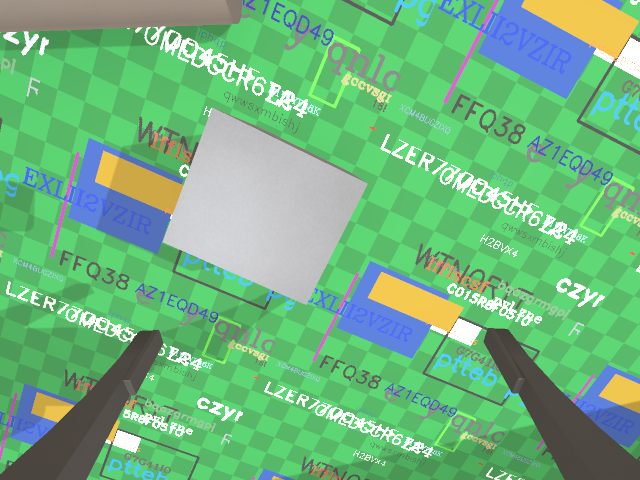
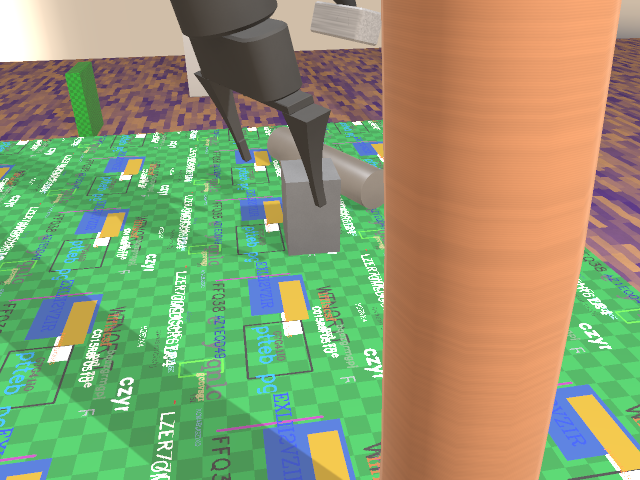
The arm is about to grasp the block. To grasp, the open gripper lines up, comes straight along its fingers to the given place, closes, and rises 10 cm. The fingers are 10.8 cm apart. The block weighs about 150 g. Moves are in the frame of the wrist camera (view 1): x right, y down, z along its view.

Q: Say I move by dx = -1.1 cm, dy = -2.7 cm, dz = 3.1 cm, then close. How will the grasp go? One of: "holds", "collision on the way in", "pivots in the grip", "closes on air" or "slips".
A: slips

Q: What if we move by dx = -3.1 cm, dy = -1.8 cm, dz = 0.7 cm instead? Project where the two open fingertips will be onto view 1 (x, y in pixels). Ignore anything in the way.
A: (84, 279) and (388, 277)

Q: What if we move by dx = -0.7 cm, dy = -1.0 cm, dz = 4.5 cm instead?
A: (191, 286) and (421, 285)

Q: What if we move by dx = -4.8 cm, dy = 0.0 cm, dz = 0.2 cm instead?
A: (23, 334) and (340, 332)

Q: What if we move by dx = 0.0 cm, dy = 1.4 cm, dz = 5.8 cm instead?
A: (215, 330) and (428, 329)
